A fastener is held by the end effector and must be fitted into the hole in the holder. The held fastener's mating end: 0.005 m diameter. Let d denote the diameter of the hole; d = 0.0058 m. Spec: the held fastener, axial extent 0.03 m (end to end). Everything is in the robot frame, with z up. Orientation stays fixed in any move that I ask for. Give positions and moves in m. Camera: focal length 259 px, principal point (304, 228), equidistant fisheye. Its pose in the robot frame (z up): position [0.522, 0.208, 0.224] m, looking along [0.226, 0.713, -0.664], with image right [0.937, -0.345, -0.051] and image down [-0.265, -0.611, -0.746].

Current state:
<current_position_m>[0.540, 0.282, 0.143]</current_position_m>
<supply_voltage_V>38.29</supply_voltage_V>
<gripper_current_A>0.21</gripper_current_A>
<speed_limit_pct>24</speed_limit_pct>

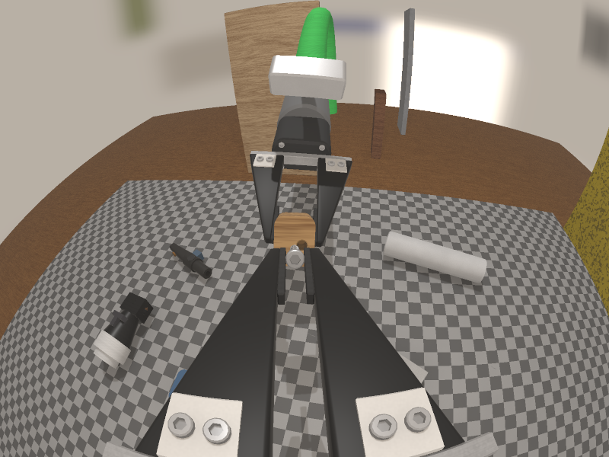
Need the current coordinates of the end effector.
[0.540, 0.282, 0.143]
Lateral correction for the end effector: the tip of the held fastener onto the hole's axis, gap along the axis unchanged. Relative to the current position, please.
[0.004, -0.002, -0.001]
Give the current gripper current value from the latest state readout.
0.21 A
